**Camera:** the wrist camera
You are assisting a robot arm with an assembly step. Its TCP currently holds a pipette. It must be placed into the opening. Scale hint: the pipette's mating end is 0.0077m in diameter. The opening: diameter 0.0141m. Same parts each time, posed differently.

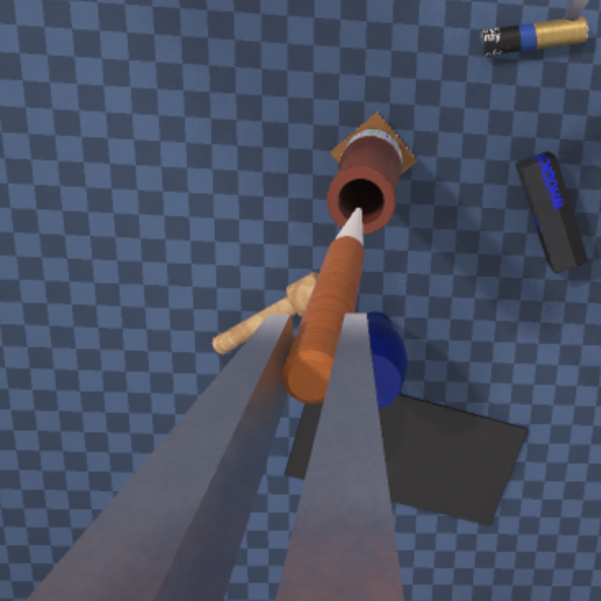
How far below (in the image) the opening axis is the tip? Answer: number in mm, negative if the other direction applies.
0
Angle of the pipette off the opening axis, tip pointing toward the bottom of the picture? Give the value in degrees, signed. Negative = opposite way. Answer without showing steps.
0
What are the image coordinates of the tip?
[358, 210]
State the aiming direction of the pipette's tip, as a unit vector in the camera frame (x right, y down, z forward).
[-0.07, -0.31, 0.95]

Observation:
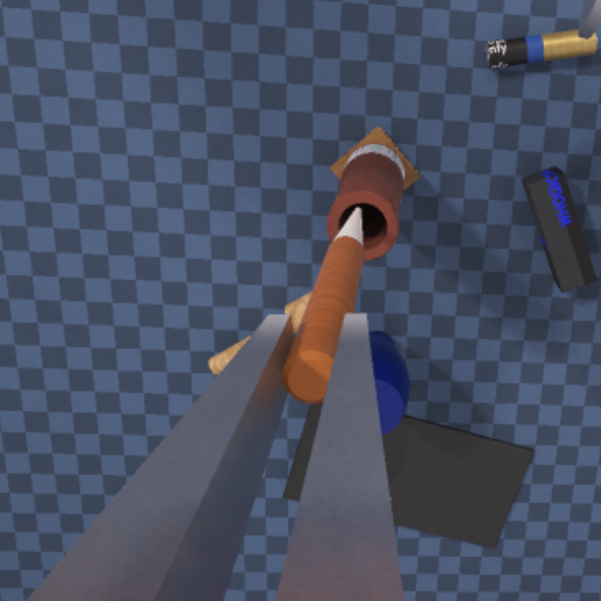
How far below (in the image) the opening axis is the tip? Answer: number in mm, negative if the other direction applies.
-5
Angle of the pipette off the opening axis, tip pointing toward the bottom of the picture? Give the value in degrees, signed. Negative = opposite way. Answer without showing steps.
0
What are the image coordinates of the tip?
[358, 210]
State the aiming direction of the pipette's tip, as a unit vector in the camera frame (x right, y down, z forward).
[-0.07, -0.31, 0.95]

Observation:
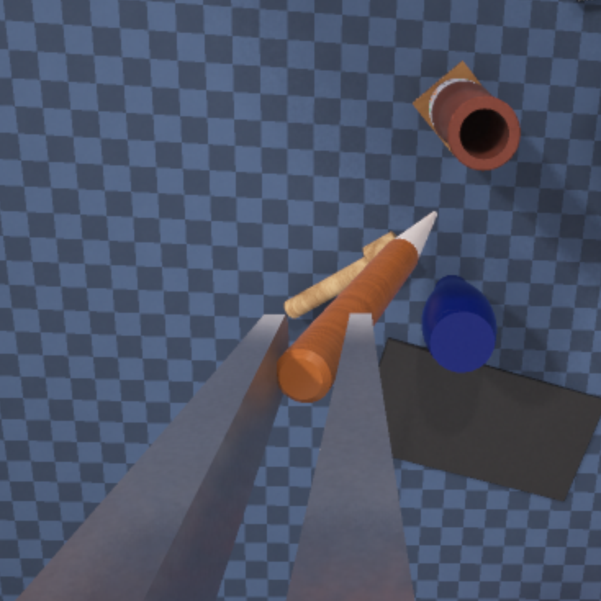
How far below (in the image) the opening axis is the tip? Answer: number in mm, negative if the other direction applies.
+22
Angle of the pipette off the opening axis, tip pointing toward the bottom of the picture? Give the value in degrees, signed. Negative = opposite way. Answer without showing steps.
+1
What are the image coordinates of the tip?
[434, 214]
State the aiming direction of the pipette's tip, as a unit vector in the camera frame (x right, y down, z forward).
[0.13, -0.30, 0.95]
